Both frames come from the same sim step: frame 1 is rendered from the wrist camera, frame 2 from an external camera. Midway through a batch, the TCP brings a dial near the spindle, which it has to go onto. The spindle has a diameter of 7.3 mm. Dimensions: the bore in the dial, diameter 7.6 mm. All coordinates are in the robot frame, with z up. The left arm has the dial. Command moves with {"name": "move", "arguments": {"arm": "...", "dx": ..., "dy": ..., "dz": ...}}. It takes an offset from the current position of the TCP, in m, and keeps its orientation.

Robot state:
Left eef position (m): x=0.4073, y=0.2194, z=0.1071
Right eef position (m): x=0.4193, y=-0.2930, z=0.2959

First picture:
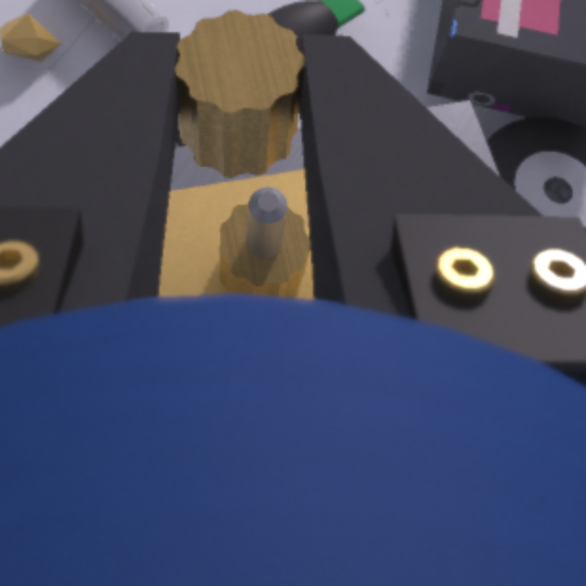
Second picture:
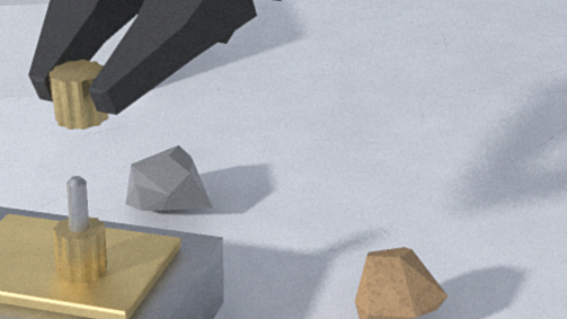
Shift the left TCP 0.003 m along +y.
{"name": "move", "arguments": {"arm": "left", "dx": 0.0000, "dy": 0.0030, "dz": 0.0000}}
